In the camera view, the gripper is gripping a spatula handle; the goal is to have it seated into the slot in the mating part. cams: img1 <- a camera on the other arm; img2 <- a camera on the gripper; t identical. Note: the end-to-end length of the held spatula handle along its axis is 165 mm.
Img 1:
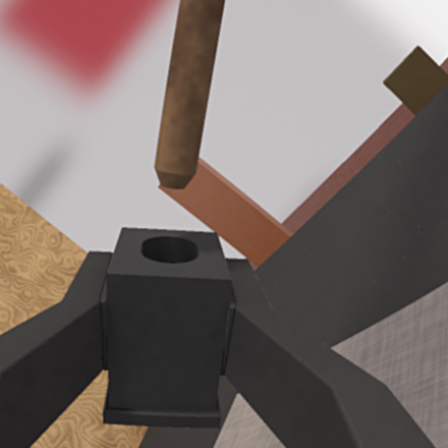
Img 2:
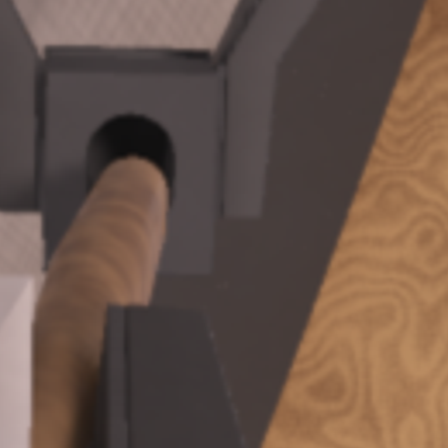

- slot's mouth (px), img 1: [169, 248]
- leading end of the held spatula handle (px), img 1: [172, 184]
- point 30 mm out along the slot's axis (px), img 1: [178, 120]
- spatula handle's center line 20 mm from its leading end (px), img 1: [186, 99]
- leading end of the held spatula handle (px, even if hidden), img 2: [133, 205]
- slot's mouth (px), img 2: [129, 174]
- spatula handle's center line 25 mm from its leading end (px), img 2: [121, 236]
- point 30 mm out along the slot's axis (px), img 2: [134, 206]
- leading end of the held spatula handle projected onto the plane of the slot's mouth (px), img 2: [131, 189]
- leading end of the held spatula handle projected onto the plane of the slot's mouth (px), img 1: [168, 245]

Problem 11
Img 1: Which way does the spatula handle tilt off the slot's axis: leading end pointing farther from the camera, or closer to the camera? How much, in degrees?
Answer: 0°

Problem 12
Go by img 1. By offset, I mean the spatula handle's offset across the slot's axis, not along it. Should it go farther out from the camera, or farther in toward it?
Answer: Farther in toward the camera, 2 mm.

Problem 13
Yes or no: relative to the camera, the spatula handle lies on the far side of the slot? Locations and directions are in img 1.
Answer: Yes

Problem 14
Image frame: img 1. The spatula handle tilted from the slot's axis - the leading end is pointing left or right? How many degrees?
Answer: 5° left

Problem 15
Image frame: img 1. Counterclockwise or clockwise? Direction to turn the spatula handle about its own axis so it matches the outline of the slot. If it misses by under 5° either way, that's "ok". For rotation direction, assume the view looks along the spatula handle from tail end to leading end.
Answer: ok

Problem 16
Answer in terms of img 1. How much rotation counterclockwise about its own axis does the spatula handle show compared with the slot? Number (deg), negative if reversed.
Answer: -1
